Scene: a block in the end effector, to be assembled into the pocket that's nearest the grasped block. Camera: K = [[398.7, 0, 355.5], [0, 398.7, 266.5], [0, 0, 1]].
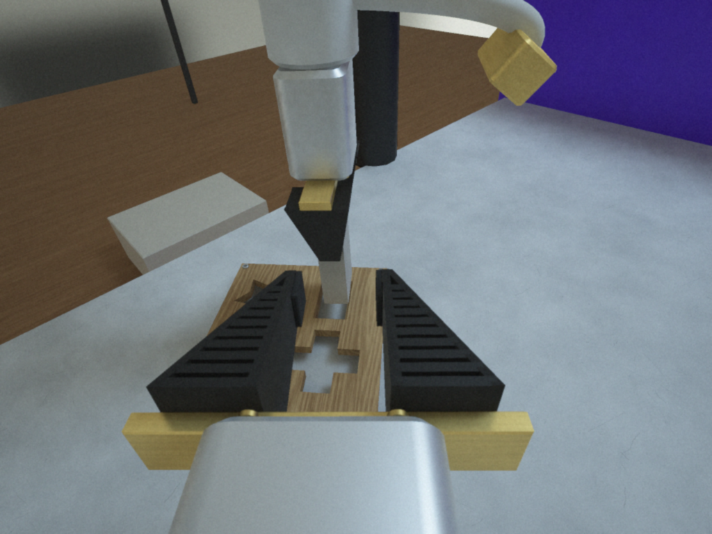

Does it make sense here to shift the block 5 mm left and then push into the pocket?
Yes. It's already straight, so go ahead.

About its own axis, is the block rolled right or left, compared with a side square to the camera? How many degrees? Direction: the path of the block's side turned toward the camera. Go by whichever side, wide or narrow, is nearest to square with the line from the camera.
10° left
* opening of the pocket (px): (333, 298)
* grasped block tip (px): (338, 287)
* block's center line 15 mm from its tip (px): (337, 274)
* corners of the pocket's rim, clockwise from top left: (323, 281), (350, 282), (344, 318), (315, 316)
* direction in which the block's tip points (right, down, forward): [0.05, 0.75, 0.66]
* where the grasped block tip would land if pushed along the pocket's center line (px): (339, 296)
